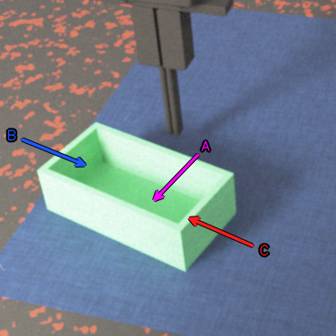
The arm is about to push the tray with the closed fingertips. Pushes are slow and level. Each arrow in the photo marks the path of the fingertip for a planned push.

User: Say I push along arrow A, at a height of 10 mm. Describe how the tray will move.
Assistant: It slides, and turns clockwise by about 15° (seen from above).
